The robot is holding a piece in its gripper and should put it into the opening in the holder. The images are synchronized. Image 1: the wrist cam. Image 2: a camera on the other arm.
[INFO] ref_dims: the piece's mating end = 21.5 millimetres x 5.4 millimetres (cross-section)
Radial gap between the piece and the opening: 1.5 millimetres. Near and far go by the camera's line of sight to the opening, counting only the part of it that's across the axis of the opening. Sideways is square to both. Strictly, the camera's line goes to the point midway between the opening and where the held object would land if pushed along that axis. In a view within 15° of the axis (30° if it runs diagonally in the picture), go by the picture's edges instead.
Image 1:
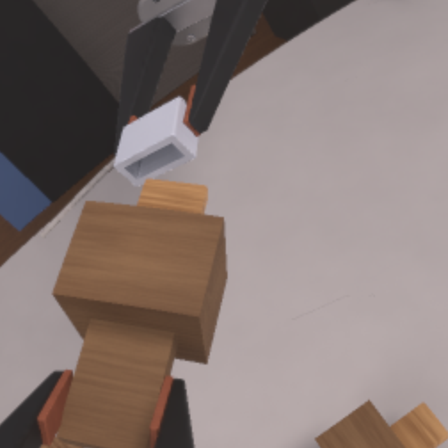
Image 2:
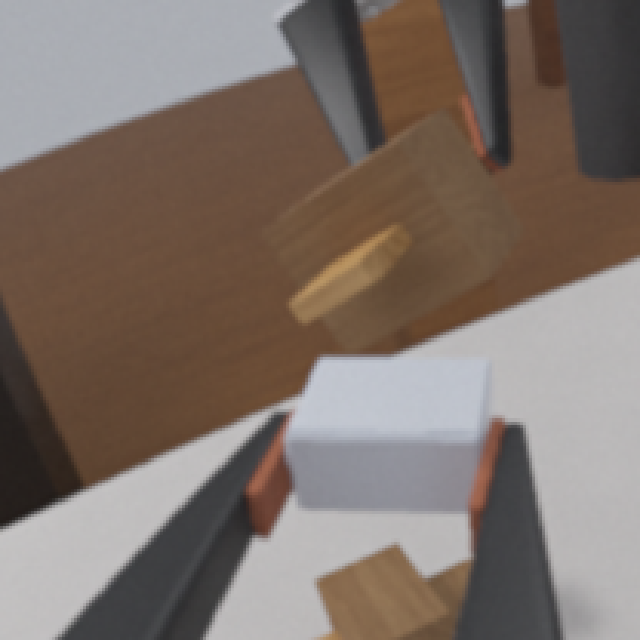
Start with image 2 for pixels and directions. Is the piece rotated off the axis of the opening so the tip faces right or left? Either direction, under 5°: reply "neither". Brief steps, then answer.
Tip at (330, 294)
50 mm back along its center line: (411, 215)
If it were straight, that would be at (374, 210)
The difference has a component of 36.7 px right
At about 3.97 px/mm, that's 36.7 / 3.97 = 9.2 mm
Its rear end leans asin(9.2 / 50) = 11° that way, so its tip points left
Final answer: Left

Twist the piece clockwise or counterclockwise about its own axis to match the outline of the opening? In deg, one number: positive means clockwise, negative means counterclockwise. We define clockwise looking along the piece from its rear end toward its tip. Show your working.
Across its tip, its midline runs from (323, 284) to (337, 304)
Matched to the opening, that would run from (329, 282) to (331, 305)
So it's rolled about 33° clockwise
Final answer: -33

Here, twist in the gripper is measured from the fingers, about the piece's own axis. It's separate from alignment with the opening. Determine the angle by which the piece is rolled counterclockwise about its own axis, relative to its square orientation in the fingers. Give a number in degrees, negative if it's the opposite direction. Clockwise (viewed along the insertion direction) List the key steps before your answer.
Across its tip, its midline runs from (323, 284) to (337, 304)
Square in the fingers, that would run from (323, 284) to (337, 304)
So it's rolled about 0°
Final answer: 0
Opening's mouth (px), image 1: (153, 161)
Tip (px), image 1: (177, 186)
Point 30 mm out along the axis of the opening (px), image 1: (143, 216)
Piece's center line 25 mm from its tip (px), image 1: (159, 246)
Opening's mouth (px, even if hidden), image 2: (407, 394)
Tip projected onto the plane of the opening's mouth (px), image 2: (294, 365)
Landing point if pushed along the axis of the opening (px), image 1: (185, 131)

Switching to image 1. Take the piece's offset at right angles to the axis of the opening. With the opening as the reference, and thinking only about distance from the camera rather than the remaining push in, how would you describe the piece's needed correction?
Further from the camera
